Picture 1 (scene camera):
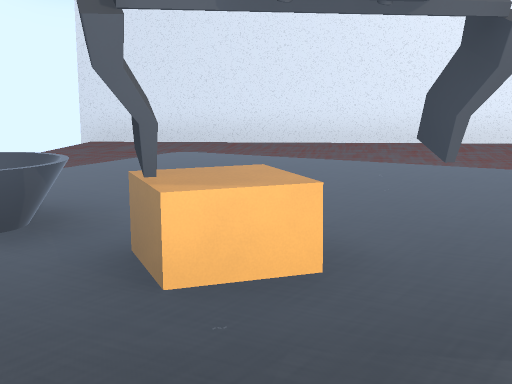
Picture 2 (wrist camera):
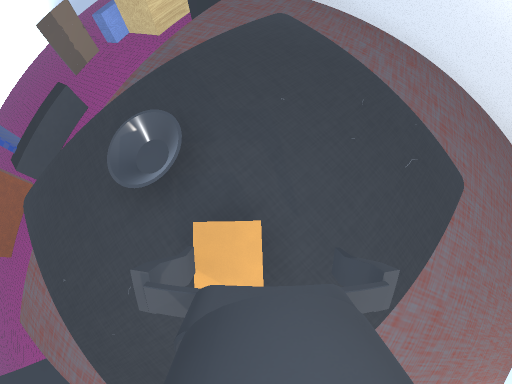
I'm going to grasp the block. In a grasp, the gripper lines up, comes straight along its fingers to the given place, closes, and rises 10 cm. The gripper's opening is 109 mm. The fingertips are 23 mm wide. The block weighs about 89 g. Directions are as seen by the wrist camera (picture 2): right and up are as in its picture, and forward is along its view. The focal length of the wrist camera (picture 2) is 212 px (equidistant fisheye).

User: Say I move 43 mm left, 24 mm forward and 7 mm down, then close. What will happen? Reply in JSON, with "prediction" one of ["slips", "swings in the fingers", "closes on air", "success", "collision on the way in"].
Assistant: {"prediction": "success"}
